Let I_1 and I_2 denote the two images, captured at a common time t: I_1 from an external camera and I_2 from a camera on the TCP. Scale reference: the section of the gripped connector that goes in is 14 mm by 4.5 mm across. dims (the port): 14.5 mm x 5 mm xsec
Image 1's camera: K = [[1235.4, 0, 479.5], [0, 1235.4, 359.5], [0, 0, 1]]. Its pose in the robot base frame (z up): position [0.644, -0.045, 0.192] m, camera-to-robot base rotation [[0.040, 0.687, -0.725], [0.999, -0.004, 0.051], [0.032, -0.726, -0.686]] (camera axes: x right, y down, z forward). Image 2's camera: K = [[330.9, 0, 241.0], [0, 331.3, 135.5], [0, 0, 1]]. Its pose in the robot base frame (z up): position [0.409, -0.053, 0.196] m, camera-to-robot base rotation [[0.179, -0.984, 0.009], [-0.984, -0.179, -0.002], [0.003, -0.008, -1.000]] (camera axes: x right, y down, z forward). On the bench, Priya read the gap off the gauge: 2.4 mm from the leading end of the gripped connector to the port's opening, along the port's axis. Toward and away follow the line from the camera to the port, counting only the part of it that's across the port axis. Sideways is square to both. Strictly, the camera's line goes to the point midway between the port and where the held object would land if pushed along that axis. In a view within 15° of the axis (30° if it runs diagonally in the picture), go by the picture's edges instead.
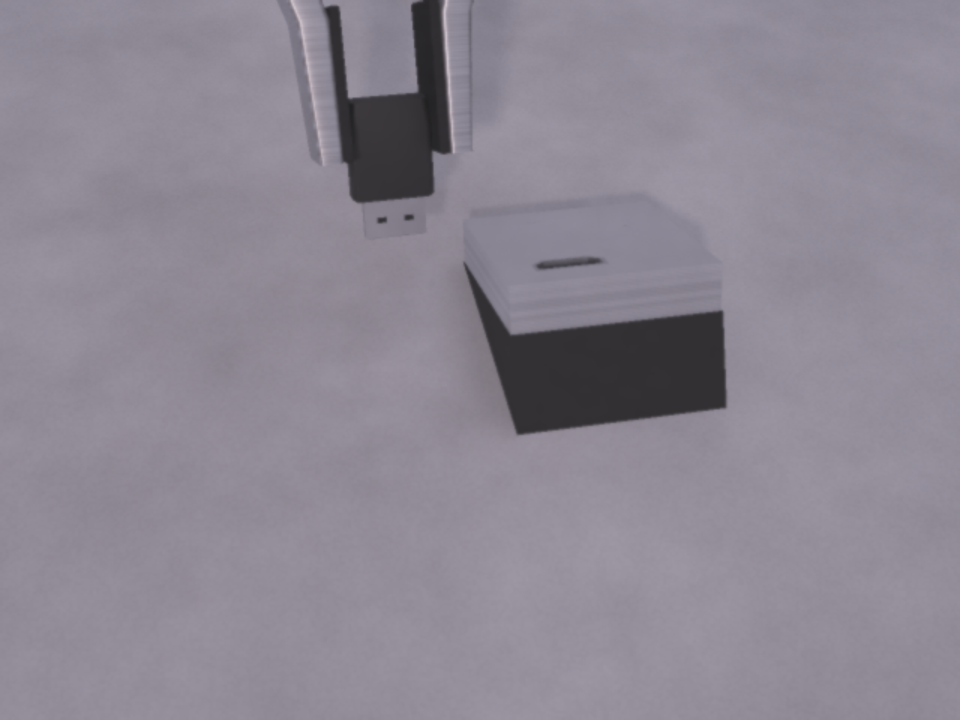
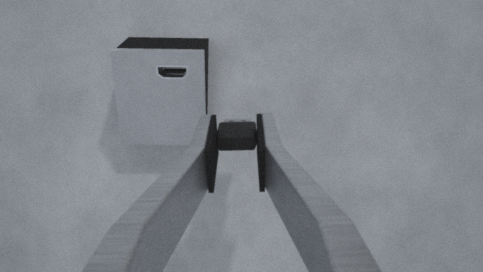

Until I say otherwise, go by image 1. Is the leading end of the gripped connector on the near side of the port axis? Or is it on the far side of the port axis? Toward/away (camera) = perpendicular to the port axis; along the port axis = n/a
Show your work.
Image 1: tip at (394, 234), port at (568, 262)
Image 2: tip at (237, 122), port at (172, 72)
Let g be the gap along the axis, d the offset away from image 1's camera, and s the offset to the right in image 1
s ≈ -38.4 mm
In image 1 it looks 7.4 mm out along the axis: 0.95 g + 0.32 d + 0.02 s = 7.4
In image 2 it looks -8.6 mm out along the axis: 0.26 g + 0.74 d + 0.61 s = -8.6
Solving: g = 2.1 mm, d = 19.3 mm
So: Far side
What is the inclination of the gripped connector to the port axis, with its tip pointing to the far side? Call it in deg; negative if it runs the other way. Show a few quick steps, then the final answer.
If it were straight, the gripped connector would be seen about 73° from end-on
It's seen about 73° from end-on
Its tail end leans 73 - 73 = 0°
So: 0
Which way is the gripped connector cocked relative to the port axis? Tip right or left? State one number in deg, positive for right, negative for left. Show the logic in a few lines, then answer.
Tip at (394, 234)
30 mm back along its center line: (386, 103)
If it were straight, that would be at (385, 103)
The difference has a component of 1.0 px right
At about 4.53 px/mm, that's 1.0 / 4.53 = 0.2 mm
Its tail end leans asin(0.2 / 30) = 0° that way
So: 0
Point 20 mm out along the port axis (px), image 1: (567, 172)
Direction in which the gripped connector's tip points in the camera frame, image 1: [0.04, 0.92, 0.40]
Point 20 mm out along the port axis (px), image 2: (163, 79)
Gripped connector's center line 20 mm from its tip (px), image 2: (237, 135)
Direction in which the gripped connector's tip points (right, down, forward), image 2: [0.01, -0.34, 0.94]
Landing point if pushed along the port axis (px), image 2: (237, 121)
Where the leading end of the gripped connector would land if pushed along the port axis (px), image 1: (395, 243)
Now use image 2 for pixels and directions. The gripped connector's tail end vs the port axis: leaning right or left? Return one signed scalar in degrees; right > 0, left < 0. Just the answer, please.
-1
